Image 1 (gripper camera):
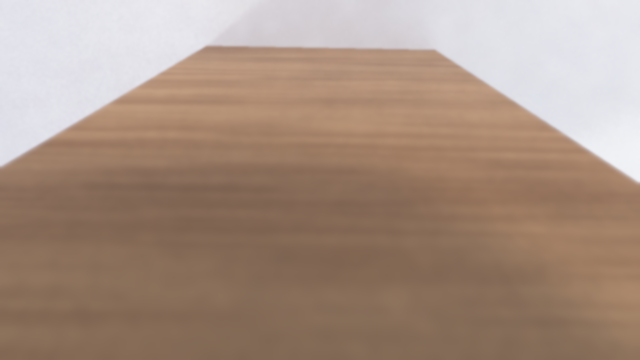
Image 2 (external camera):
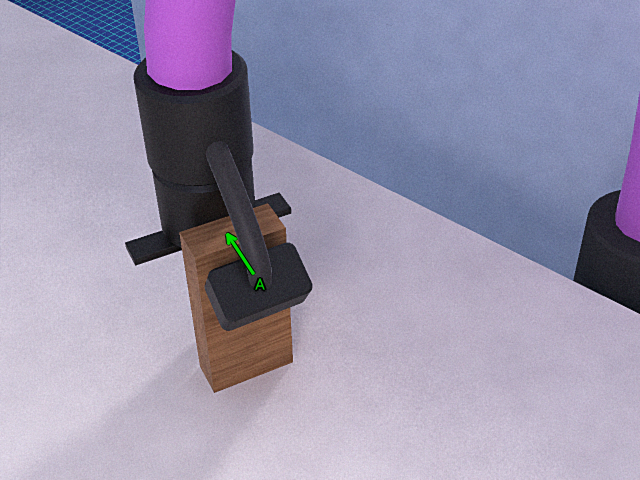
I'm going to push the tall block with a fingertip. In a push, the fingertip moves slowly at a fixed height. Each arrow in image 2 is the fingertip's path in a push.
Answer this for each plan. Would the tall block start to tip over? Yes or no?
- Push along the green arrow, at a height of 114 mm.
Yes
